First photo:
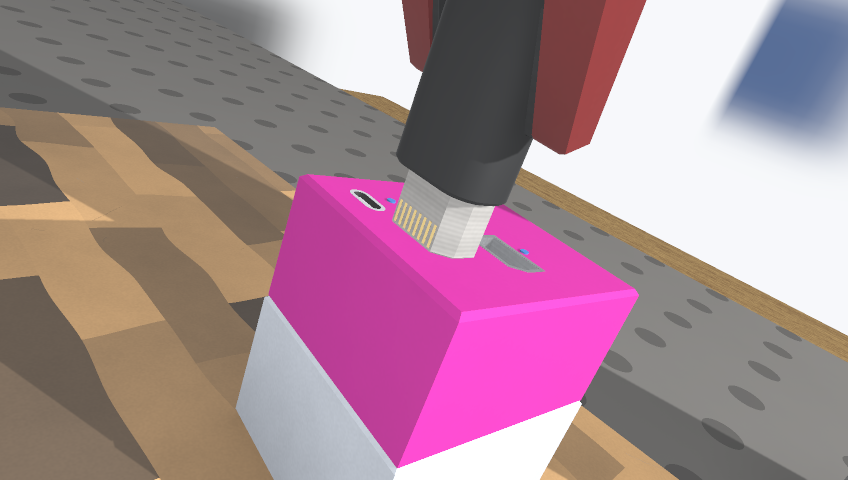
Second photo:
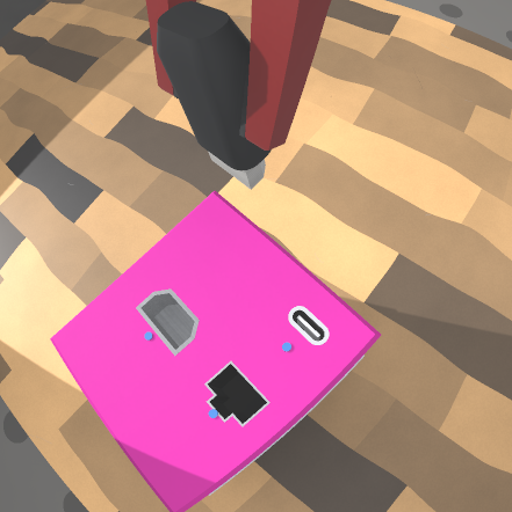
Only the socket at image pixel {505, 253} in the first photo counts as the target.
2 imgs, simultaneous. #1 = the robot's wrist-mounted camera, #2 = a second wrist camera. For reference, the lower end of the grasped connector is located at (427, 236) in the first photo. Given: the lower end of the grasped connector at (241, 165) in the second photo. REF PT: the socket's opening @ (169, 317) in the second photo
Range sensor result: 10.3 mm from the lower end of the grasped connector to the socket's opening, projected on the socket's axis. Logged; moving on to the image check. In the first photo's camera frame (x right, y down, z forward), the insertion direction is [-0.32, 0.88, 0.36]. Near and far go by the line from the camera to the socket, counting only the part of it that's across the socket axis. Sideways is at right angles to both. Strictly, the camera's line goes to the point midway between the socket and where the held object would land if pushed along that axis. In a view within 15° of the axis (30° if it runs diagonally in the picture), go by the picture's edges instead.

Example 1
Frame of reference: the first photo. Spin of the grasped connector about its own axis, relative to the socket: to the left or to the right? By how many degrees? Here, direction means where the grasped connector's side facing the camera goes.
0°

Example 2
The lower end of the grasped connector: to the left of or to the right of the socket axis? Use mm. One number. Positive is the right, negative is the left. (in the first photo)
-13.7

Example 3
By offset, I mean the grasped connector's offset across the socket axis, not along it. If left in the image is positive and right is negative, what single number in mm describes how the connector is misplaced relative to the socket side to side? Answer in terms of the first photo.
+13.7 mm

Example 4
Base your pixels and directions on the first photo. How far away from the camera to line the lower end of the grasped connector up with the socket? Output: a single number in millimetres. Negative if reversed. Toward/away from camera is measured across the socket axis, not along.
+35.9

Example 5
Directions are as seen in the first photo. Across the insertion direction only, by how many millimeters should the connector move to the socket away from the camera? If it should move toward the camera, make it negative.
+35.9 mm

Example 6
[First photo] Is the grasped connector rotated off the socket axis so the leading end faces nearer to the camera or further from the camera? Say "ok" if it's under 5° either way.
ok

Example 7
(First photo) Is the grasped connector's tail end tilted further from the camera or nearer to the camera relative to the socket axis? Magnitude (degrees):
0°
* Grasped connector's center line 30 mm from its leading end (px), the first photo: (503, 32)
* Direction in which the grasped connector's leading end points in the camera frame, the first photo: [-0.32, 0.88, 0.36]
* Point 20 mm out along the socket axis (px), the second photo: (136, 292)
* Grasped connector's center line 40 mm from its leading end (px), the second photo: (195, 27)
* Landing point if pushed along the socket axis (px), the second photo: (248, 187)
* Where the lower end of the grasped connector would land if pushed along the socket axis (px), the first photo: (406, 294)

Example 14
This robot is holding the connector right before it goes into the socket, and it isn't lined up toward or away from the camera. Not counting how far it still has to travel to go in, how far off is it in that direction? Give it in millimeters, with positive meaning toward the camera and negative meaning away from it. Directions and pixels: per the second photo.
-20.1 mm

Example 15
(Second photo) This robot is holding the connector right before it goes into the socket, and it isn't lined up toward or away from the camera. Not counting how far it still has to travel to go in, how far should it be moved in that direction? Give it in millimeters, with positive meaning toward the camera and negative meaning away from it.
+20.1 mm

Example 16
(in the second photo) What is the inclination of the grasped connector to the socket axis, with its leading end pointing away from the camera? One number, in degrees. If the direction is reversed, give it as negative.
0

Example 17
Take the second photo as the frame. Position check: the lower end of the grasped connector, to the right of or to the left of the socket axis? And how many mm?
Right, 32.8 mm
